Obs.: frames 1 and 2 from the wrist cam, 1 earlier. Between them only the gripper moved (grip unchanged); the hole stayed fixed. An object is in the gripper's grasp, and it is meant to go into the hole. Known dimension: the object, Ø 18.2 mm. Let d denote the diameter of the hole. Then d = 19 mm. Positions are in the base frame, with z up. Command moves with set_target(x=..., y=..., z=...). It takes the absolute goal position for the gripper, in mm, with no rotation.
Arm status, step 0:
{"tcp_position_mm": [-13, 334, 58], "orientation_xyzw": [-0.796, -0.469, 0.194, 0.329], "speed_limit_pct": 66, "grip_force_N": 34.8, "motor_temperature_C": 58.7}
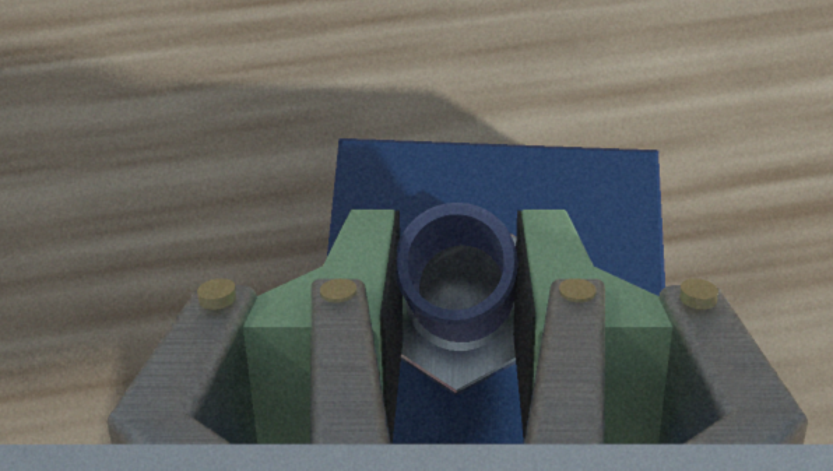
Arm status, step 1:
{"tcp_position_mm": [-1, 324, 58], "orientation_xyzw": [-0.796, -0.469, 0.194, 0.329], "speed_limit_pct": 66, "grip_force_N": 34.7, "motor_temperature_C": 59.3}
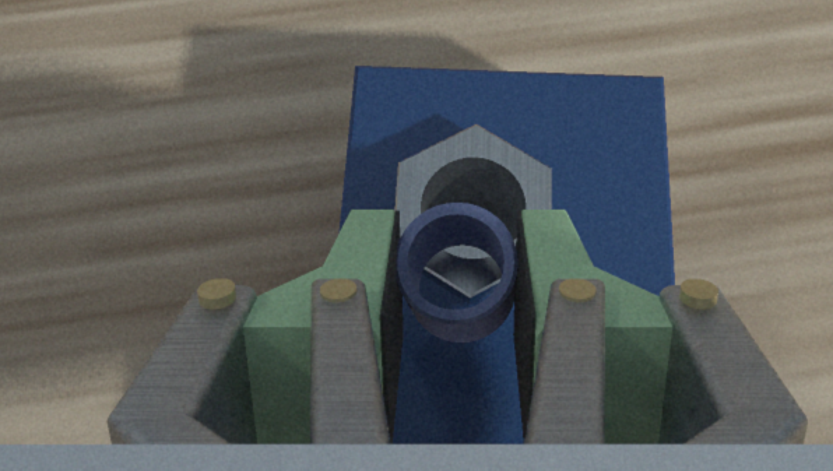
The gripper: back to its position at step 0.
set_target(x=-13, y=334, z=58)
